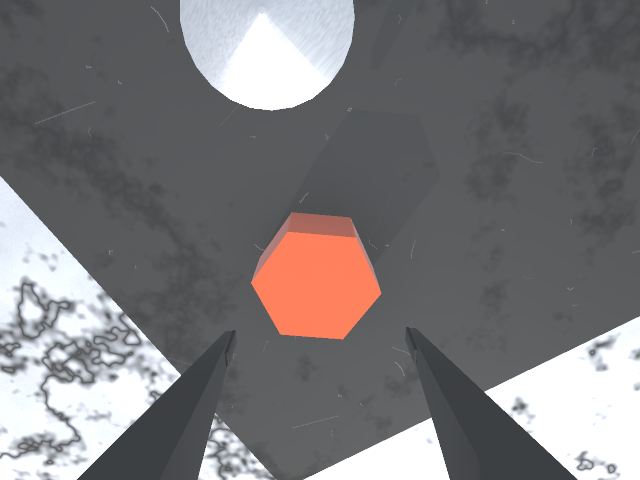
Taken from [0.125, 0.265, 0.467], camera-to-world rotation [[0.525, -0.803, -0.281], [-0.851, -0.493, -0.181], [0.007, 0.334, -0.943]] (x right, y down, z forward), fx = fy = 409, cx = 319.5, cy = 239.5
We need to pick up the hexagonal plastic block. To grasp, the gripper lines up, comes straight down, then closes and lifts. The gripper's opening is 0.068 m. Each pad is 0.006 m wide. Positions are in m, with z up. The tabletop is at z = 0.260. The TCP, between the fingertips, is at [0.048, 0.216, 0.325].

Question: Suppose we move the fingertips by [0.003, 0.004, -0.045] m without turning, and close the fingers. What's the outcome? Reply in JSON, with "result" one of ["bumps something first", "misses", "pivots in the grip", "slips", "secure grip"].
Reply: {"result": "secure grip"}

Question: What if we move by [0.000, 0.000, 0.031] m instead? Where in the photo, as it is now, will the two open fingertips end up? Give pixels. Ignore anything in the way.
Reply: [218, 388] and [424, 385]

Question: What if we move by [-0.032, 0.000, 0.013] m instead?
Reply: [191, 415] and [364, 412]

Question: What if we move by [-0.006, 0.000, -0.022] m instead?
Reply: [239, 318] and [388, 315]

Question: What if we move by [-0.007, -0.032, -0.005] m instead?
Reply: [297, 375] and [453, 372]
